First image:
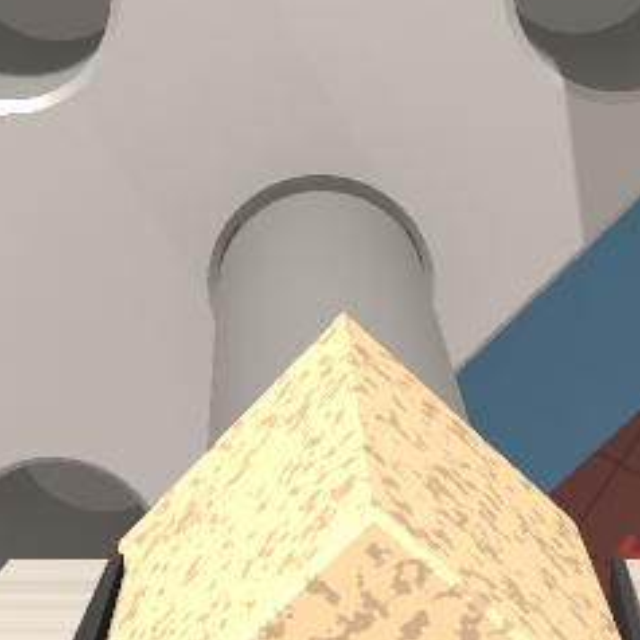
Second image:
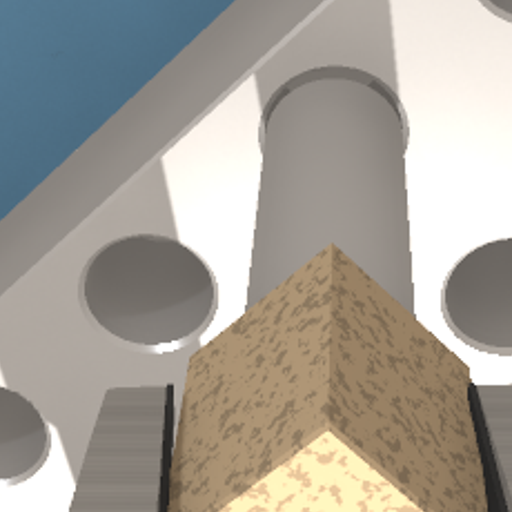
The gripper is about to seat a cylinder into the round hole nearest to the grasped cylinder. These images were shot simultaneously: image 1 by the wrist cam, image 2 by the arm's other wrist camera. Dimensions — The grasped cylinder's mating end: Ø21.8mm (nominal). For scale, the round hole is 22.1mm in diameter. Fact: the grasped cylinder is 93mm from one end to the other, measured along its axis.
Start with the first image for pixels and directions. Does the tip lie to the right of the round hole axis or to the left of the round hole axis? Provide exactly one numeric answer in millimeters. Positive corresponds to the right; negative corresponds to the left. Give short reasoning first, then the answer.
Tip at (321,290), round hole at (321,288)
Gap along the axis ≈ 0.6 mm
Pushed straight in, it lands at (321,288)
Its miss has a component of 0.3 px to the left
Scale that way ≈ 9.45 px/mm
Offset = 0.3 / 9.45 = 0.0 mm
=> 0.0
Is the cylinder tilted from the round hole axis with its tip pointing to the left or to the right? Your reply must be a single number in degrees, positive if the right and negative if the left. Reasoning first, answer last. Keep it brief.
Tip at (321,290)
50 mm back along its center line: (343,478)
If it were straight, that would be at (314,481)
The difference has a component of 28.6 px to the right
At about 12.53 px/mm, that's 28.6 / 12.53 = 2.3 mm
Its rear end leans asin(2.3 / 50) = 3° that way, so its tip points to the left
=> -3
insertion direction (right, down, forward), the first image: [-0.03, -0.47, 0.88]
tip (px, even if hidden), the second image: (334,136)
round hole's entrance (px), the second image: (333,134)
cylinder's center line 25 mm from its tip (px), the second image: (332,216)
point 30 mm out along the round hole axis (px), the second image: (341,231)
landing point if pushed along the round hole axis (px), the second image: (333,134)
